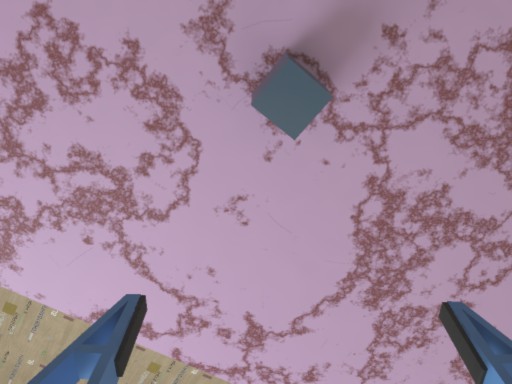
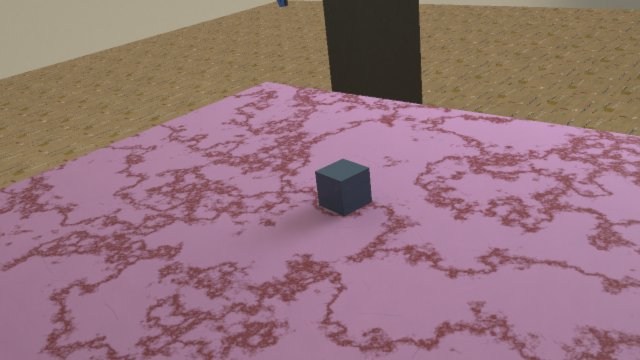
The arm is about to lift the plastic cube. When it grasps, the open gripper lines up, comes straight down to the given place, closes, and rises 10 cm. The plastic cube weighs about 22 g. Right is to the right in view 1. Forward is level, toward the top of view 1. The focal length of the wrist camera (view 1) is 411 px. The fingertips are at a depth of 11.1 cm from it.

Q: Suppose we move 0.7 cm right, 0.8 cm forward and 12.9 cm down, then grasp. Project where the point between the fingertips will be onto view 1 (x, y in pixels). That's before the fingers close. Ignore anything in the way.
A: (291, 135)

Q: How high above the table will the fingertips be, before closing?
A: 1.8 cm

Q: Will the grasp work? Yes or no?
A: No

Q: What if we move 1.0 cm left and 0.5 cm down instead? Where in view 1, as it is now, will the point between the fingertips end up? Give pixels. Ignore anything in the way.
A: (256, 293)

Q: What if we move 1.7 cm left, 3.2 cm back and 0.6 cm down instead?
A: (233, 371)
